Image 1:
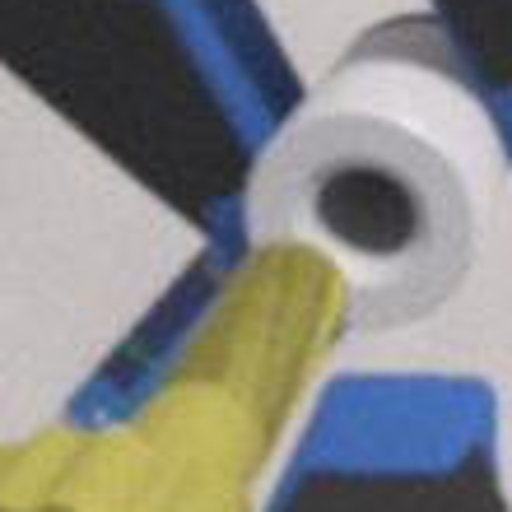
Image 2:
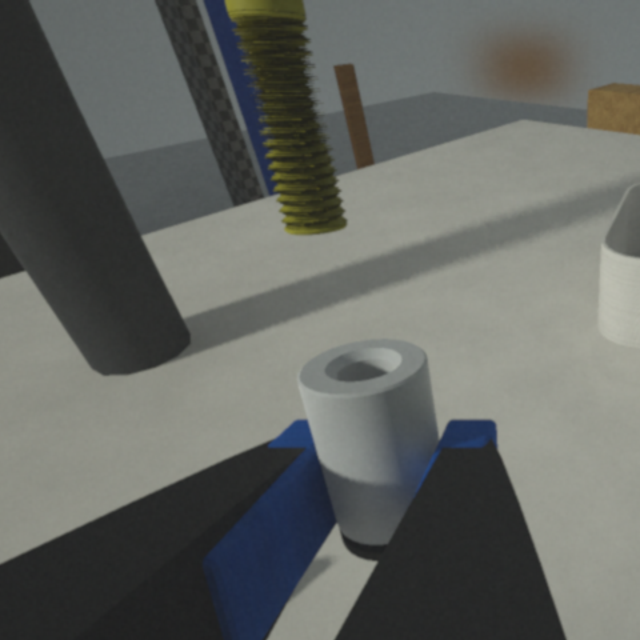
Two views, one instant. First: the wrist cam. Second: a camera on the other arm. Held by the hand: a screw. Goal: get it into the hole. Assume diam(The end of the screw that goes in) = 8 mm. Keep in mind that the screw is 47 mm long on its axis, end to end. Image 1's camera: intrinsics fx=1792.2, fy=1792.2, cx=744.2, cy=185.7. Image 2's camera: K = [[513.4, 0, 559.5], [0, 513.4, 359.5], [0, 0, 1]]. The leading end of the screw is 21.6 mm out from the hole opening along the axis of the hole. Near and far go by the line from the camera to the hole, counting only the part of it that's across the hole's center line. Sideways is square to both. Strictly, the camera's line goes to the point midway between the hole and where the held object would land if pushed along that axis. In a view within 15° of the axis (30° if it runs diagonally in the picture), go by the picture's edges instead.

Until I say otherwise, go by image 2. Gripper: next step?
Move the screw 2.3 mm right and 2.1 mm farther from the camera. Then guide it straight in.
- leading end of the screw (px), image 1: (294, 288)
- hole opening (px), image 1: (360, 221)
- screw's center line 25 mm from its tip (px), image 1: (189, 457)
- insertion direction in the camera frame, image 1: [0.00, -0.33, 0.94]
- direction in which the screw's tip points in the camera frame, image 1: [0.00, -0.33, 0.94]
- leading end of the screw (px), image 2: (316, 228)
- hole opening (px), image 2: (363, 363)
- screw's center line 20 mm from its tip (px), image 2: (276, 52)
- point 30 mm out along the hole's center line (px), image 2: (320, 158)
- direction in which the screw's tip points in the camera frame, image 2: [0.01, 0.89, 0.46]
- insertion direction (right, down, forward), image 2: [0.01, 0.89, 0.46]
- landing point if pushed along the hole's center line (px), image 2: (349, 372)
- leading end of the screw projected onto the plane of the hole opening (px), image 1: (358, 186)

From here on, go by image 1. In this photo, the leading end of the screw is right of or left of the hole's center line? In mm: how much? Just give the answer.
left, 1.7 mm

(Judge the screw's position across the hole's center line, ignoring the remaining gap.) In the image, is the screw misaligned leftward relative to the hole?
Yes
